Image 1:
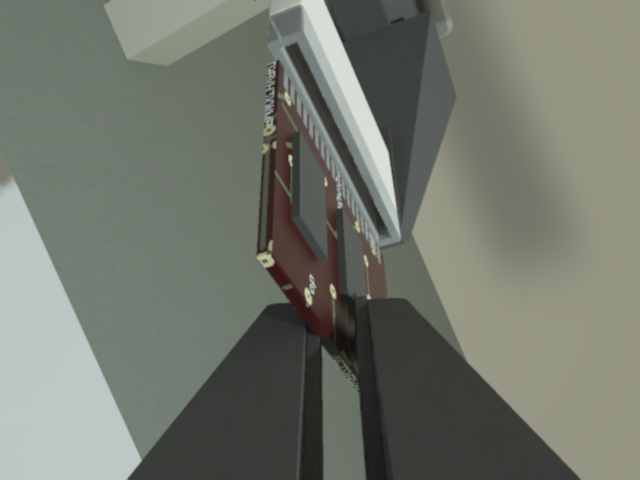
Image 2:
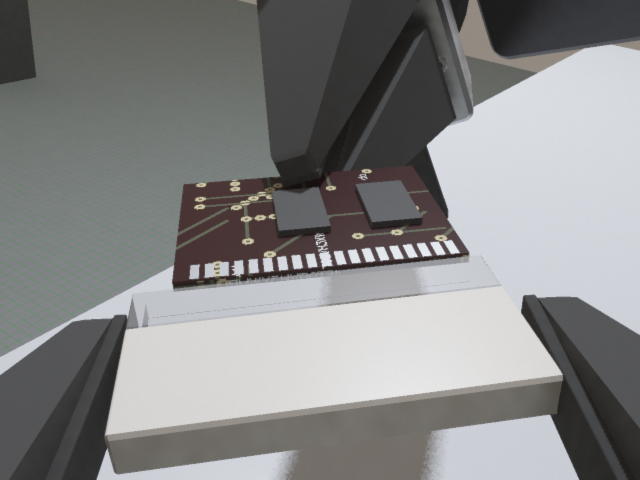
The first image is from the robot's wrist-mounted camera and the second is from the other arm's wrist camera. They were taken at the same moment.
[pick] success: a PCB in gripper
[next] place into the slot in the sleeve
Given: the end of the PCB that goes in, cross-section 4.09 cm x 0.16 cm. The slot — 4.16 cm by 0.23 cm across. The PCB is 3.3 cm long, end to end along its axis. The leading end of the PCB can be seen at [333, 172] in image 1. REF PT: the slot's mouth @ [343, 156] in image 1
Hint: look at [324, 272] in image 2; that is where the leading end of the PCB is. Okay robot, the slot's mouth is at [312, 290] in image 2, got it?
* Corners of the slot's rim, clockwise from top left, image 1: [281, 48], [297, 43], [391, 237], [378, 241]
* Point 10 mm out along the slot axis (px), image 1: [347, 202]
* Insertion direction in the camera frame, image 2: [0.14, 0.49, -0.86]
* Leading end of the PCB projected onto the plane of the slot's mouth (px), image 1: [332, 147]
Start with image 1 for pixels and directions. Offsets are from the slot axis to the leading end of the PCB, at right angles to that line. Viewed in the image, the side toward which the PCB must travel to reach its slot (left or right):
Right
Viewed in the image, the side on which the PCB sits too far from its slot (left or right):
Left
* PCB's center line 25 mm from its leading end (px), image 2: [304, 195]
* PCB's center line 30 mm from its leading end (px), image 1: [342, 345]
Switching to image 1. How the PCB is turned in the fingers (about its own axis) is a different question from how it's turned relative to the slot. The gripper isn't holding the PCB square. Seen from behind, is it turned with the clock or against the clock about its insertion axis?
It's turned against the clock.
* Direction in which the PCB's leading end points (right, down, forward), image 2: [0.14, 0.48, -0.87]
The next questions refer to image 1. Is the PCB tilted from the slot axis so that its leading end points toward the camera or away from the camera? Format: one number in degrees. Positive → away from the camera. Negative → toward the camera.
0
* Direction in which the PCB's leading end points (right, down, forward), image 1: [-0.03, -0.74, 0.67]
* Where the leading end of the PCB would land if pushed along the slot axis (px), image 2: [331, 295]
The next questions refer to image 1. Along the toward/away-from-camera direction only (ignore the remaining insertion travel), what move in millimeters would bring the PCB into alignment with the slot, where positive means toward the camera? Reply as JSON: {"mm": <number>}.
{"mm": -1.9}
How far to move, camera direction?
1.9 mm away from the camera.
